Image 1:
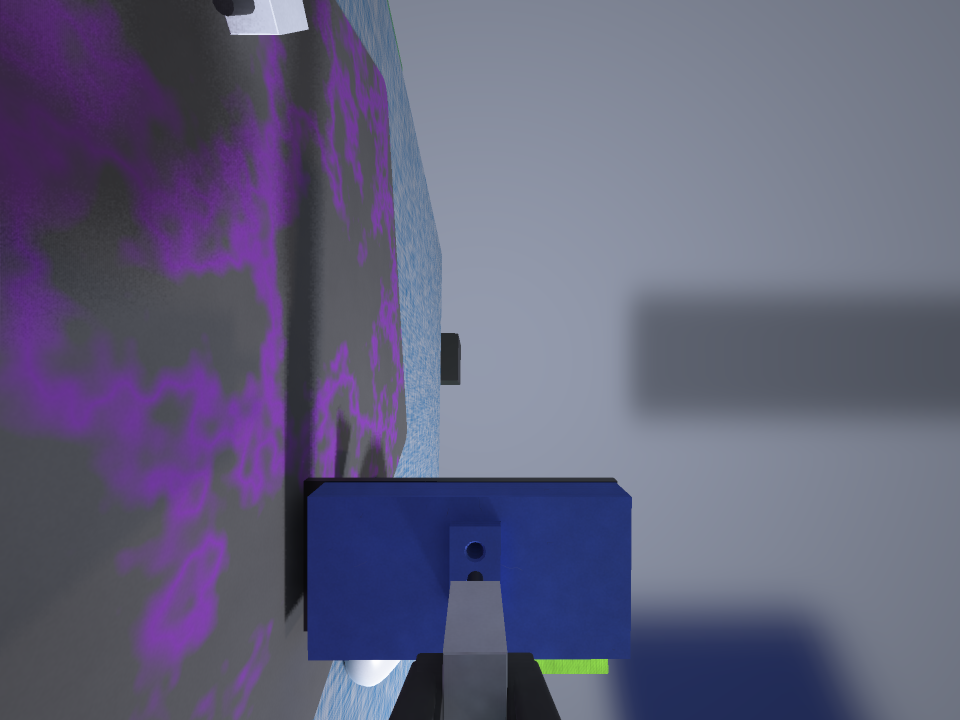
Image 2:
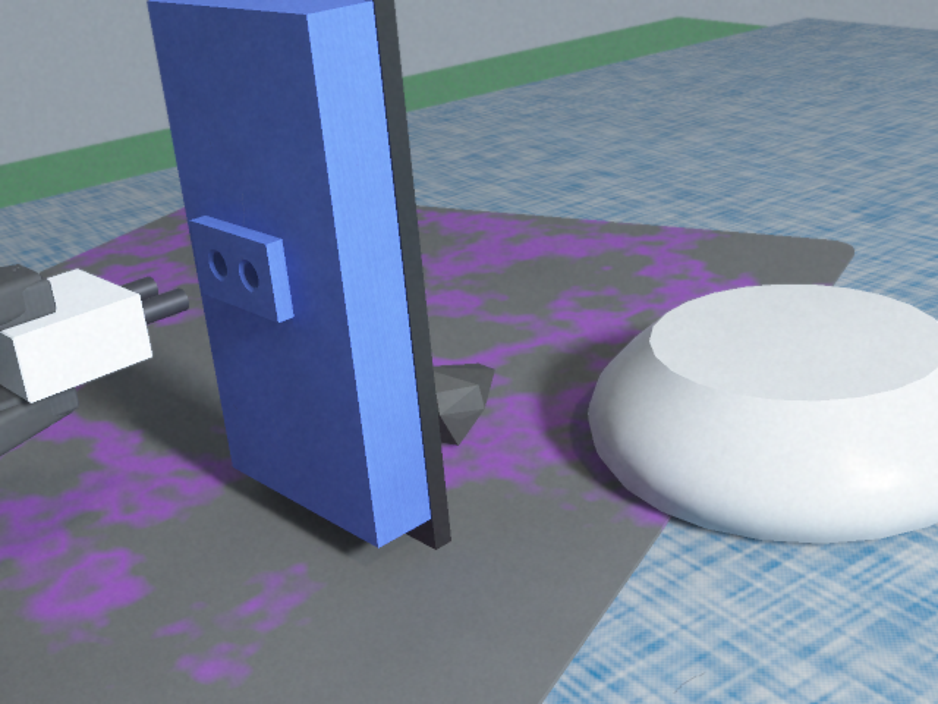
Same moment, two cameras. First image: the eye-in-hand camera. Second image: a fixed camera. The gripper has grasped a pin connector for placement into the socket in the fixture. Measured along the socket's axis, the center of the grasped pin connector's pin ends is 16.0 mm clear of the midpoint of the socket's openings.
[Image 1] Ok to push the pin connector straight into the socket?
Yes. It's lined up and straight, so guide it straight in.
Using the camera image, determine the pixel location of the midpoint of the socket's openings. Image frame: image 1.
(475, 569)
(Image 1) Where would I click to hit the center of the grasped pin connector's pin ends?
(475, 598)
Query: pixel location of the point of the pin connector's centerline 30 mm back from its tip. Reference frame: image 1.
(475, 683)
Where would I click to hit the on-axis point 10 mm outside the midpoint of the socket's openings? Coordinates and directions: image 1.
(475, 586)
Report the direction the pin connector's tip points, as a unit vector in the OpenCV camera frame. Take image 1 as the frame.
[-0.01, -0.02, 1.00]
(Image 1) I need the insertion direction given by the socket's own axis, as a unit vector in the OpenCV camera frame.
[-0.01, -0.01, 1.00]
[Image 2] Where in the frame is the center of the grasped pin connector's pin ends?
(167, 292)
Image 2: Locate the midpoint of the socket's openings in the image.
(233, 270)
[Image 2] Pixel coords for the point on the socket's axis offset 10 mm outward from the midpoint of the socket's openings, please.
(192, 284)
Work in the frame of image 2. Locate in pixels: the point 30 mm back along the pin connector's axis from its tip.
(29, 341)
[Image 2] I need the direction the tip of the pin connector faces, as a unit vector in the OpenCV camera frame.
[0.72, -0.33, 0.61]
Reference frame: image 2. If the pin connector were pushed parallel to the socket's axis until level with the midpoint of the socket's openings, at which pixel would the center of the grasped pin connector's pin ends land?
(233, 270)
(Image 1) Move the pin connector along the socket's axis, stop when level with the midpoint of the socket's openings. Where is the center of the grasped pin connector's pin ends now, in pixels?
(475, 569)
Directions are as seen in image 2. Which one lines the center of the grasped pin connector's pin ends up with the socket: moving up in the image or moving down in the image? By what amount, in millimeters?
down, 0.1 mm
